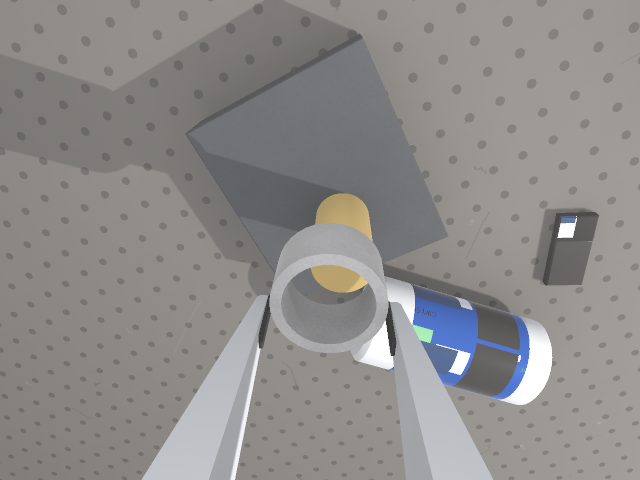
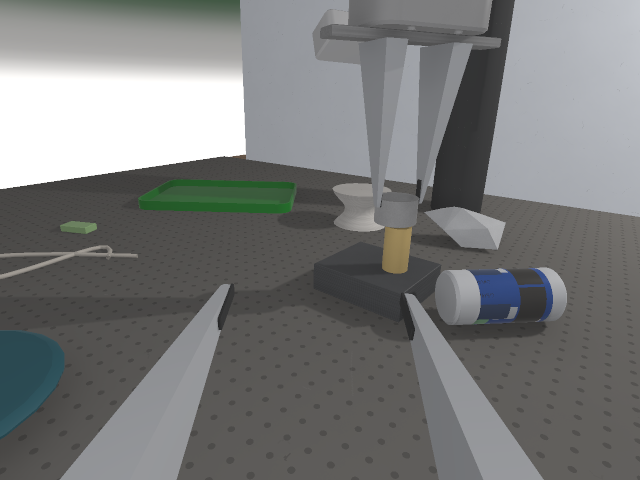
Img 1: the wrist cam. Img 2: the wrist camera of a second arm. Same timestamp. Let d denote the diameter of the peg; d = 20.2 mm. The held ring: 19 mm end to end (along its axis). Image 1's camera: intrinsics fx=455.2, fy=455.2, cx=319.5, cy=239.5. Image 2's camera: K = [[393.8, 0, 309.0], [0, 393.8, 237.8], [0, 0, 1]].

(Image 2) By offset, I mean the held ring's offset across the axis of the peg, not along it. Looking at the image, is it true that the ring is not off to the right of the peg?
Yes
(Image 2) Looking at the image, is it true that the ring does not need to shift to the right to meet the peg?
No
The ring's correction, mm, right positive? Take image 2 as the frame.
3.3 mm
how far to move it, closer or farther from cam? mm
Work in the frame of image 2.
farther, 2.1 mm
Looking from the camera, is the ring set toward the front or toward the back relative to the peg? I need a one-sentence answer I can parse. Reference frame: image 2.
It is set toward the front.
